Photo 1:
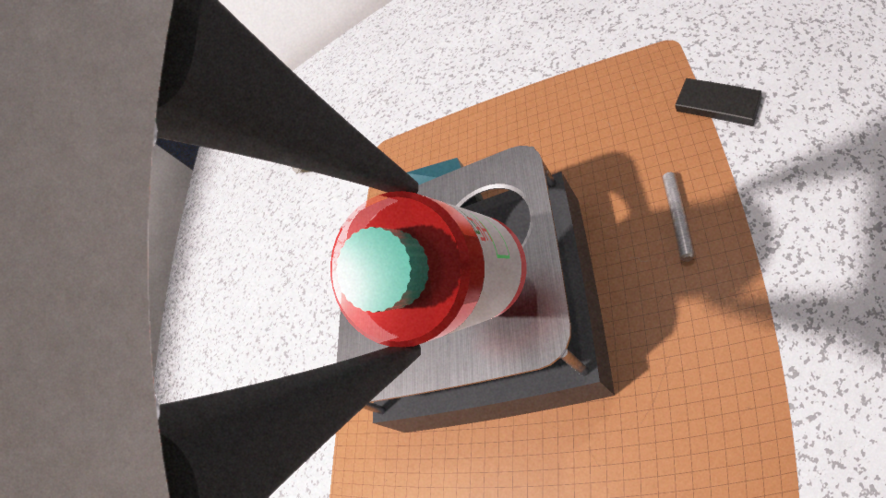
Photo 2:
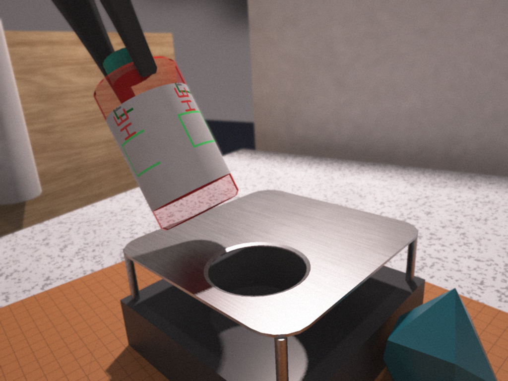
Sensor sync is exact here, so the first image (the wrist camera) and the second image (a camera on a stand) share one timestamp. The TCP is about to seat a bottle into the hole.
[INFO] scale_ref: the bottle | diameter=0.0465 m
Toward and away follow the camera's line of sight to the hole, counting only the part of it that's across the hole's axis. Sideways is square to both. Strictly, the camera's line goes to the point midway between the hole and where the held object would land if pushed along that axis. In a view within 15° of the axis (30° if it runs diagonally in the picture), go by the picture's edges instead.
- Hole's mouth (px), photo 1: (485, 227)
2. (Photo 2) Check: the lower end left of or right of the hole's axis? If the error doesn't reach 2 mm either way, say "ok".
Left
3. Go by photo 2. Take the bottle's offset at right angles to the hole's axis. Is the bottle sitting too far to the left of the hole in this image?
Yes
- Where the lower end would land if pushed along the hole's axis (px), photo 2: (205, 248)
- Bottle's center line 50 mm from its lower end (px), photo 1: (432, 268)
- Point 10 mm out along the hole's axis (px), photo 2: (256, 248)
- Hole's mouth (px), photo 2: (257, 266)
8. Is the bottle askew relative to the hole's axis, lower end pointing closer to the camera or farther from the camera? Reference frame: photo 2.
Closer
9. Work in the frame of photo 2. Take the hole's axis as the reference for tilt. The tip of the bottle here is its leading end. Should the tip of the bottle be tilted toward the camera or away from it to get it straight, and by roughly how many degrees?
Away from the camera, 19°
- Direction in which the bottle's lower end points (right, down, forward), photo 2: [0.45, 0.89, 0.03]
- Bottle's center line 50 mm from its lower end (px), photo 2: (160, 129)
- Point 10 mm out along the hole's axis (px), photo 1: (476, 217)
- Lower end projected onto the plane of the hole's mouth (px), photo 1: (497, 287)
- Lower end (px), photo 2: (202, 212)
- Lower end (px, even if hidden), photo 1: (475, 268)
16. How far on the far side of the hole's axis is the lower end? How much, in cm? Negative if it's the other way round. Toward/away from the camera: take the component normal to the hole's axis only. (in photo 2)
2.5
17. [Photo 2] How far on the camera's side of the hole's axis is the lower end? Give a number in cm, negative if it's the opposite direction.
-2.5
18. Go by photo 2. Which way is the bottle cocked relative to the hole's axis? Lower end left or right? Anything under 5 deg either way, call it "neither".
Right
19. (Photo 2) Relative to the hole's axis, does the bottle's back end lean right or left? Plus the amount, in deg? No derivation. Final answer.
Left, 22 deg
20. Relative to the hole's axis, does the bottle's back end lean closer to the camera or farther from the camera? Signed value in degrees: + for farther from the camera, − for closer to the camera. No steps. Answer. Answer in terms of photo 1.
-27
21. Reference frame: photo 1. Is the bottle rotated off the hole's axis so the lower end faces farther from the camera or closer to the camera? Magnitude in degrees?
Farther, 27 deg
